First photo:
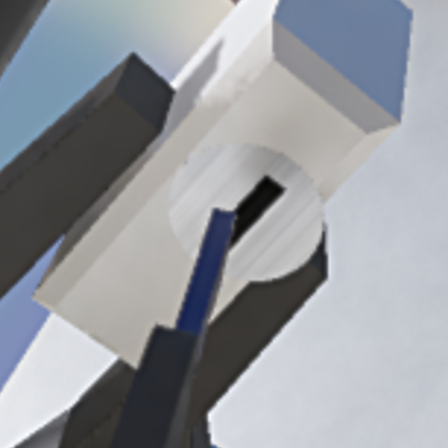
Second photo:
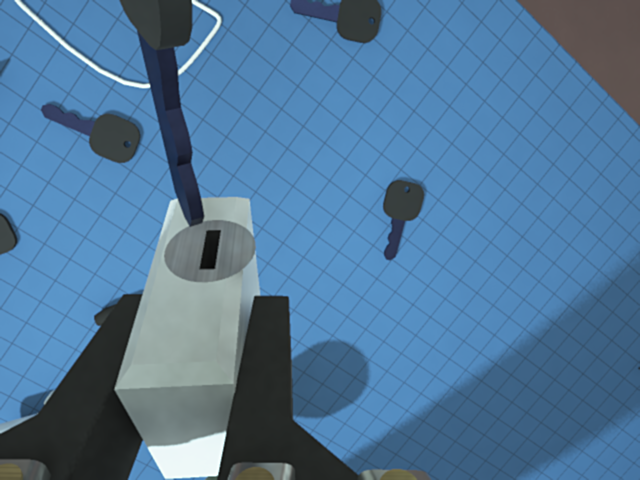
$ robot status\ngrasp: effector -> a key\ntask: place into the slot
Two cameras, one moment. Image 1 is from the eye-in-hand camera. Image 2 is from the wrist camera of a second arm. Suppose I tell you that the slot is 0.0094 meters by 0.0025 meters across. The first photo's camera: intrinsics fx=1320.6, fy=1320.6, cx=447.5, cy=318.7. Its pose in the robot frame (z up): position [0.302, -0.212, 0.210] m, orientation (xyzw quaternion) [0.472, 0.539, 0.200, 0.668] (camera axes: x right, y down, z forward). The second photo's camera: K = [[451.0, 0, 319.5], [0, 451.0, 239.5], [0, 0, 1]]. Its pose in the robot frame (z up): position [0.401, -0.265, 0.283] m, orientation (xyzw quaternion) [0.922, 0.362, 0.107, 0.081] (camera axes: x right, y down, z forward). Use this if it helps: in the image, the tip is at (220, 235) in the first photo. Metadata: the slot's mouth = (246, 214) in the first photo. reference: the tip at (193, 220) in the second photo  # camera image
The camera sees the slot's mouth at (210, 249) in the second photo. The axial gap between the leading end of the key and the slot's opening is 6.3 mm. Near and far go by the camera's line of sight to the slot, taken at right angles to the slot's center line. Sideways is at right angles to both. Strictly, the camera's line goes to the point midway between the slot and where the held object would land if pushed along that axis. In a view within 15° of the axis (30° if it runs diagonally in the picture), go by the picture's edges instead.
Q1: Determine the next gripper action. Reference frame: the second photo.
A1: Turn the key 27° clockwise, as seen from its back end. Move the key 2 mm to the right. Then push it straight in.
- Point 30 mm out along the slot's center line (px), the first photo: (190, 399)
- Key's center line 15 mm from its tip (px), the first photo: (193, 326)
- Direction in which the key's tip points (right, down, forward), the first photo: [0.01, -0.55, 0.84]
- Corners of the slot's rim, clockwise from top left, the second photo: (206, 230), (221, 230), (215, 269), (199, 269)
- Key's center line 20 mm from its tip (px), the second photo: (167, 98)
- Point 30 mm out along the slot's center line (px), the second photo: (173, 69)
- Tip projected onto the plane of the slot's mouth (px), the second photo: (199, 249)
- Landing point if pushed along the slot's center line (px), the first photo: (231, 203)
